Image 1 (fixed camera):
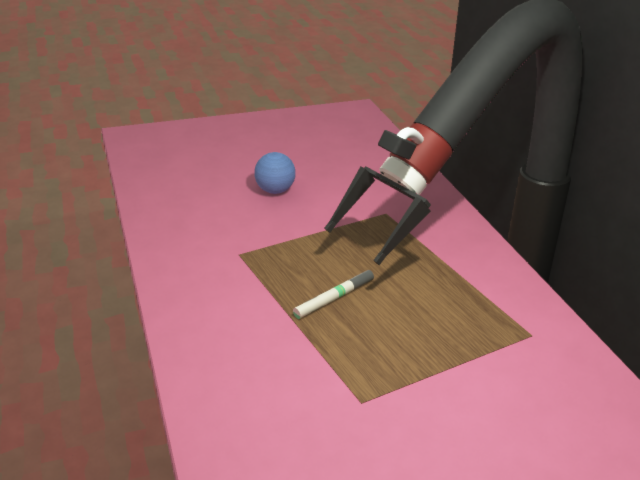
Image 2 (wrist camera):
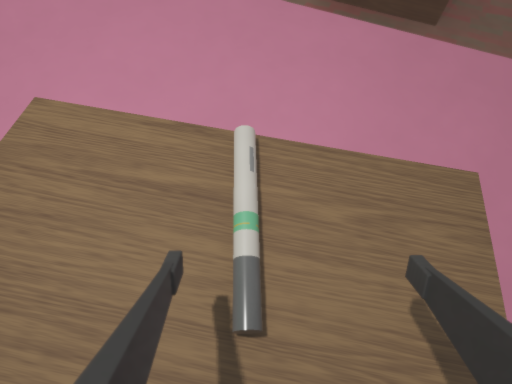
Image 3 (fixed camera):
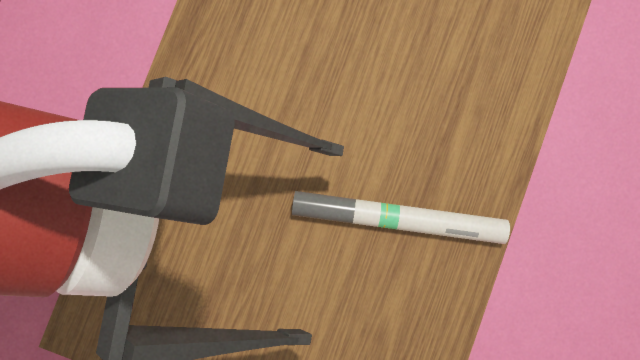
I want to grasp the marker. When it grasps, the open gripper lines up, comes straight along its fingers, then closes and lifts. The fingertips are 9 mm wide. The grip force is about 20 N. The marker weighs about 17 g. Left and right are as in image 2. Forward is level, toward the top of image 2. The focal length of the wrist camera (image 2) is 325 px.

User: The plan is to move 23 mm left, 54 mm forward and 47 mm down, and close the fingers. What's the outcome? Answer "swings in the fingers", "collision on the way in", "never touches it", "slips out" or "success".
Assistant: success
